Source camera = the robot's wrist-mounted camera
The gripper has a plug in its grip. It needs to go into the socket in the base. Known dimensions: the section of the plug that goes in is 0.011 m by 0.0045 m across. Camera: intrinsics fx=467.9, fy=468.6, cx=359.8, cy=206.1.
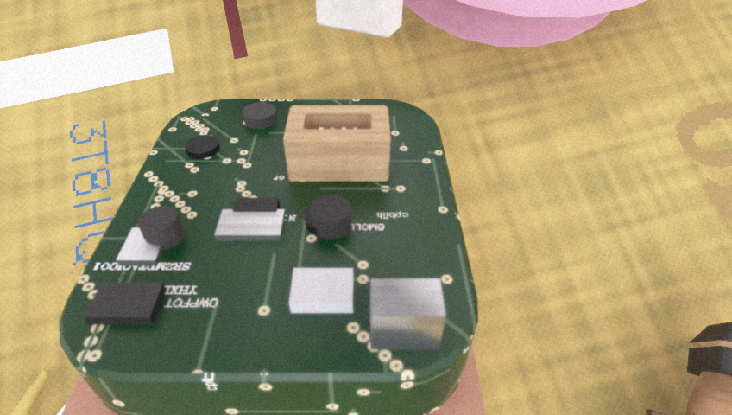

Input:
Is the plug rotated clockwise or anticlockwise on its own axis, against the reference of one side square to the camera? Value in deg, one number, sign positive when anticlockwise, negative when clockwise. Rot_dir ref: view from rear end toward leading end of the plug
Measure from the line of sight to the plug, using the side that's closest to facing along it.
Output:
-25.5
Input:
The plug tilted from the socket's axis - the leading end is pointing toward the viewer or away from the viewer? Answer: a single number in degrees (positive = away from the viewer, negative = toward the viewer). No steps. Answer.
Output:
-0.2
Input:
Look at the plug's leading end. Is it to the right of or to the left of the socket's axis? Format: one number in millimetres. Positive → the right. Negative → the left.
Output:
3.5
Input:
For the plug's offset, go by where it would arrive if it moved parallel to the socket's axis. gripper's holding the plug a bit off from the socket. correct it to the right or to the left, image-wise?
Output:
to the left
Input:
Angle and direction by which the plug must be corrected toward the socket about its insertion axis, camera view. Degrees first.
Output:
25.3° counterclockwise
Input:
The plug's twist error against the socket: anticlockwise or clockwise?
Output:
The twist error is clockwise.
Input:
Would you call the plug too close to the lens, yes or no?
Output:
Yes
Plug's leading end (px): [359, 25]
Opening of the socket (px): [337, 121]
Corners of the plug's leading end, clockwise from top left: [316, 25], [331, 14], [402, 26], [389, 38]
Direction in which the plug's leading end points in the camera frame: [0.00, 0.74, 0.67]
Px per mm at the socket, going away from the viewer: 3.1
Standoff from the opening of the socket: 18.6 mm
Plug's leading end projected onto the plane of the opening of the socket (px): [359, 139]
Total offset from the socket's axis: 6.6 mm
